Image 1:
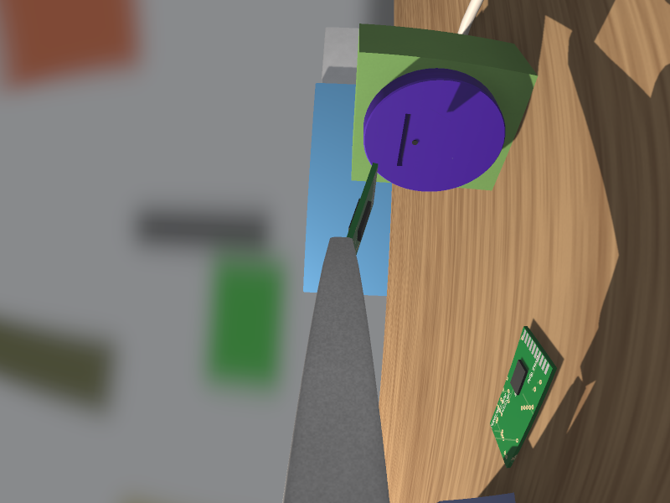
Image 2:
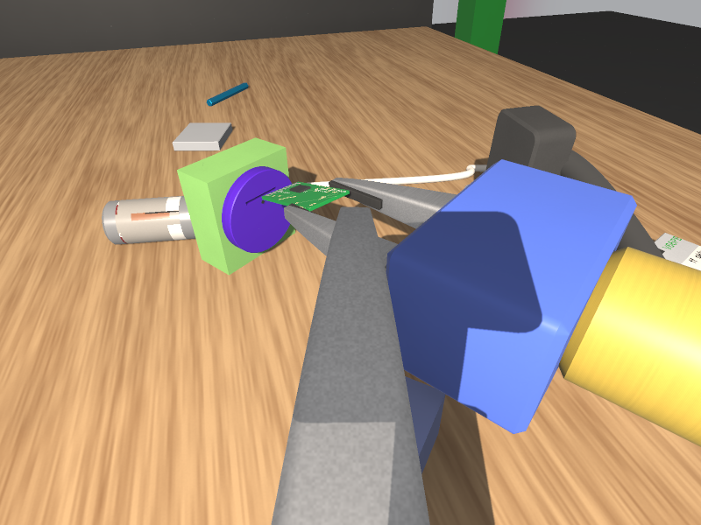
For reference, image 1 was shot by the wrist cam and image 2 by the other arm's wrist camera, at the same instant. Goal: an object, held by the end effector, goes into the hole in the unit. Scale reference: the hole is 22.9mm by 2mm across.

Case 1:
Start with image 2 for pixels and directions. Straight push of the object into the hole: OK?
Not yet. Swing the object's back end 4.4° down in the image and 19.3° away from the camera, pivoting on its tip. Shift the object 7 mm down in the image and 9 mm away from the camera. Then push it straight in.

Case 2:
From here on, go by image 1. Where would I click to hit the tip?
[373, 184]

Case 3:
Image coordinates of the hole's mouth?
[403, 141]

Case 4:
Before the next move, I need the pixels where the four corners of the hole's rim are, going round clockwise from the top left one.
[405, 113], [411, 114], [402, 166], [396, 165]

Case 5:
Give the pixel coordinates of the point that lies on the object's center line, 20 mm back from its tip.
[354, 240]

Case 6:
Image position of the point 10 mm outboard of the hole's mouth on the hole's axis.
[406, 160]

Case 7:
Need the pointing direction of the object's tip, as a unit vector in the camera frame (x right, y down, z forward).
[0.31, -0.87, 0.39]

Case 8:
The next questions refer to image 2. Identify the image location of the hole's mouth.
[261, 195]

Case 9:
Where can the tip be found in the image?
[280, 190]

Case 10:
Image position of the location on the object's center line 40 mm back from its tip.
[323, 199]

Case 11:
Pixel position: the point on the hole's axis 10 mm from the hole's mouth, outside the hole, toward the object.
[274, 201]

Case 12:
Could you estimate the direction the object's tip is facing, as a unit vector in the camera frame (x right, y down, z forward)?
[-0.61, -0.23, 0.76]

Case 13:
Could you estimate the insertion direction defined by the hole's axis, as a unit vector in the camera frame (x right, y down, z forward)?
[-0.79, -0.36, 0.50]

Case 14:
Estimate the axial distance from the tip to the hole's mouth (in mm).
19 mm

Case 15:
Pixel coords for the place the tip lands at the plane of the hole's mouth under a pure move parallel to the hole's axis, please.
[255, 180]

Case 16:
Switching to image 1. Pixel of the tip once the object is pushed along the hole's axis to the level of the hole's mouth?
[372, 145]

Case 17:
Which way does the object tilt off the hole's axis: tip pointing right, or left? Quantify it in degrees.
Right, 17.4°

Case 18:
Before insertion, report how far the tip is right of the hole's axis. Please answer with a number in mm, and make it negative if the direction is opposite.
-11
